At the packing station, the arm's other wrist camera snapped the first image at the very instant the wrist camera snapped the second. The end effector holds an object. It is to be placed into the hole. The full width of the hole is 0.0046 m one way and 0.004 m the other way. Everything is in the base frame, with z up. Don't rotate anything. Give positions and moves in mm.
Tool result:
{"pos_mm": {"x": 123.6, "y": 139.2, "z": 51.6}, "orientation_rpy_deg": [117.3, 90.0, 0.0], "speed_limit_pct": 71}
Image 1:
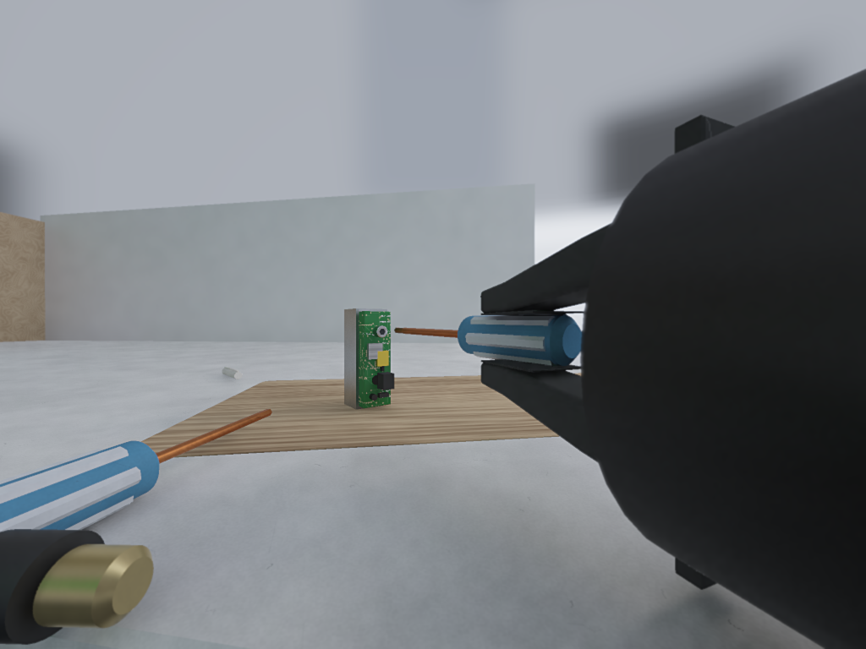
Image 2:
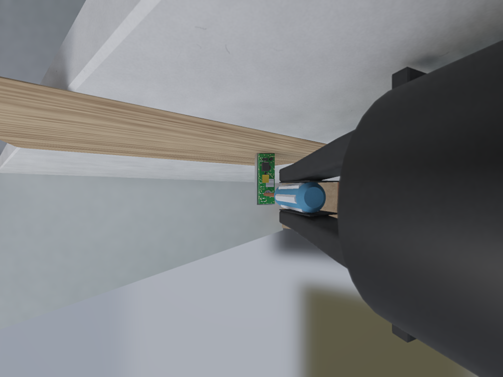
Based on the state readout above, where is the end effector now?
{"x": 123.6, "y": 139.2, "z": 51.6}
